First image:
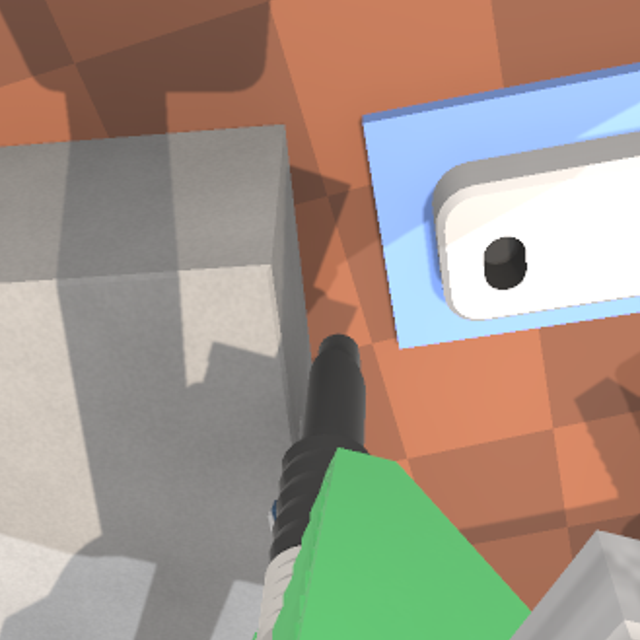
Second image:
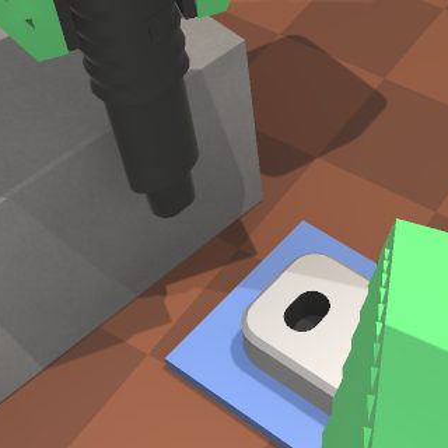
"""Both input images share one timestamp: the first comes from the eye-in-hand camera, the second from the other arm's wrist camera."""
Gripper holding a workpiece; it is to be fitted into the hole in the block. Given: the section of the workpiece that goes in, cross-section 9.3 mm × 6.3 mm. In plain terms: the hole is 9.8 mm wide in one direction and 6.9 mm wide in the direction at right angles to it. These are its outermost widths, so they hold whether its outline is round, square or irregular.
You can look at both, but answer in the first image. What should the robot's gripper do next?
Swing the workpiece's back end 3 degrees right, pivoting on its tip. Turn it 3 degrees counterclockwise, as seen from its back end. Move the workpiece 27.9 mm right and 3.1 mm toward the camera. Then push it straight in.

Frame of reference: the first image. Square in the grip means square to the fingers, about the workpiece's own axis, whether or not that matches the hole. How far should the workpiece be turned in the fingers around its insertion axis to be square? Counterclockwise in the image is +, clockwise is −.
-26°

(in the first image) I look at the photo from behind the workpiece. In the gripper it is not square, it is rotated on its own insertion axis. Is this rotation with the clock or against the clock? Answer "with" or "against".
against

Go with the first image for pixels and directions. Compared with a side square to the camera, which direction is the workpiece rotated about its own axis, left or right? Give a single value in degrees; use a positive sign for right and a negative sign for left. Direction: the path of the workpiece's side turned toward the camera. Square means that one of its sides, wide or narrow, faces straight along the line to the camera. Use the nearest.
-11

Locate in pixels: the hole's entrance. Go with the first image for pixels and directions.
(505, 264)

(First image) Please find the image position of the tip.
(340, 357)

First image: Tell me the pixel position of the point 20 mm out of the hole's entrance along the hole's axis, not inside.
(524, 334)

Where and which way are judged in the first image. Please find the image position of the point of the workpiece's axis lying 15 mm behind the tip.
(335, 417)

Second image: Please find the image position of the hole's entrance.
(307, 311)

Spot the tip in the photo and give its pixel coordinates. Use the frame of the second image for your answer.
(173, 201)

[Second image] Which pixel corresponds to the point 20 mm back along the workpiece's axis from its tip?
(151, 115)

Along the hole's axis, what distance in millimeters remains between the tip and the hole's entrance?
14.4 mm

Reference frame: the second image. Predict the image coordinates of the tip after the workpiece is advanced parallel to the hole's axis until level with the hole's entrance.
(185, 250)

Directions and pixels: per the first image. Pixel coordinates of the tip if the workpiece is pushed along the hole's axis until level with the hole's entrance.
(339, 307)

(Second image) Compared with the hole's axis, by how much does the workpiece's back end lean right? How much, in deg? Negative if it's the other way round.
-1

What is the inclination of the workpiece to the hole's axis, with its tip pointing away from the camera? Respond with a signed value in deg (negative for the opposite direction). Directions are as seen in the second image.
-3

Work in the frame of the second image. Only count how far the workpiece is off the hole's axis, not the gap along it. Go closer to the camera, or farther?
Closer.

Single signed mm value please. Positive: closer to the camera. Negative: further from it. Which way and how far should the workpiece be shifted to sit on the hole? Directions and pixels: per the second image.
18.4
